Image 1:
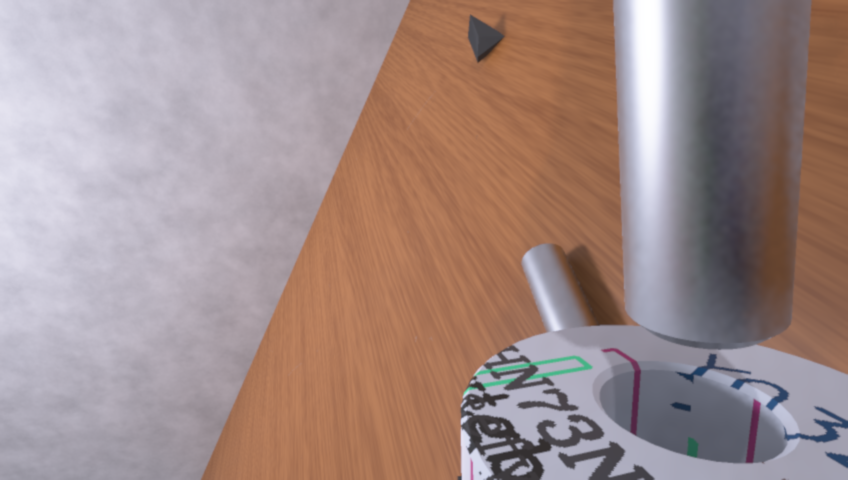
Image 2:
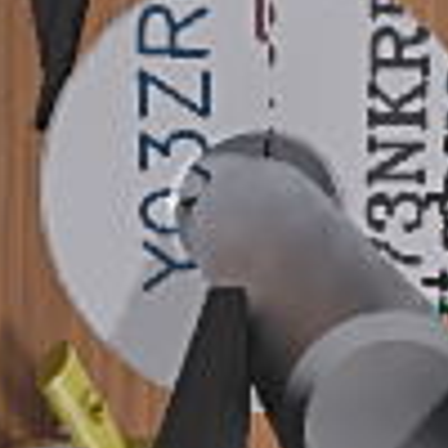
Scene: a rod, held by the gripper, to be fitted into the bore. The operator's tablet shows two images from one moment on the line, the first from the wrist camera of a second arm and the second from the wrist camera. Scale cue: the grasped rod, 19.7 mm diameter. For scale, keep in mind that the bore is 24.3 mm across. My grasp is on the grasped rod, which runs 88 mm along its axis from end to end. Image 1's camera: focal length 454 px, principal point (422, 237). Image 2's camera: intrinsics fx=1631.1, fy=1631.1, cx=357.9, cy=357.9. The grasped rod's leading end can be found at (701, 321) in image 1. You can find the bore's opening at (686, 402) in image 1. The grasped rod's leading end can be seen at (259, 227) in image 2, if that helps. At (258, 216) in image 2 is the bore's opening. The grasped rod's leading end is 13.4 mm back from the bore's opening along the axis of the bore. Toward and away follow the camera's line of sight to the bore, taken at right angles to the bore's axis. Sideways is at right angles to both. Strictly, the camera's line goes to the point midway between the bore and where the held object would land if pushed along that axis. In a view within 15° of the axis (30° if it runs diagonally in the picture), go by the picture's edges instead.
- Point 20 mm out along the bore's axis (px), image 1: (698, 274)
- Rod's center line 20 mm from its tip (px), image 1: (702, 182)
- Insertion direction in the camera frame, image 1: [0.03, 0.98, 0.21]
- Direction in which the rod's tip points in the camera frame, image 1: [0.15, 0.96, 0.25]
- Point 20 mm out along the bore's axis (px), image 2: (260, 247)
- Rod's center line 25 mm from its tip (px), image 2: (286, 267)
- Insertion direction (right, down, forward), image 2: [-0.07, -0.29, 0.95]
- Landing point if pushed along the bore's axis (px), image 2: (257, 208)
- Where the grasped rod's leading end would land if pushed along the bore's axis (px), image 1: (693, 406)

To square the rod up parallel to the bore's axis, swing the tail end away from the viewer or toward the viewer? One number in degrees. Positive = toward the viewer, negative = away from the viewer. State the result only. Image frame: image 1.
-6

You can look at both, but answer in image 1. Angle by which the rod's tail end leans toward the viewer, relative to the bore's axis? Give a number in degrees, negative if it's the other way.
6

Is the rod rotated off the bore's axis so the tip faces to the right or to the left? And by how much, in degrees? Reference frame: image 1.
4° right

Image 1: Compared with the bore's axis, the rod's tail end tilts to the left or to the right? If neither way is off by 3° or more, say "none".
Left

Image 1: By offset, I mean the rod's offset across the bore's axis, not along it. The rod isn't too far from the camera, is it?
No, it isn't.

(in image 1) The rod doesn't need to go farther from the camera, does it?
Yes, it does.

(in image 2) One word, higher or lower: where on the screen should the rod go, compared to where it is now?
lower

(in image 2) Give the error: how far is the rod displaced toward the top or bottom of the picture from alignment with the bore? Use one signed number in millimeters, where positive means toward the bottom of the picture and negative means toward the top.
-1.2 mm

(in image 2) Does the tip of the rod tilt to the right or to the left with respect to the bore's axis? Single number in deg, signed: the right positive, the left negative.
-7

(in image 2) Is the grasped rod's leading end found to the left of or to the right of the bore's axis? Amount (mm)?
0.0 mm
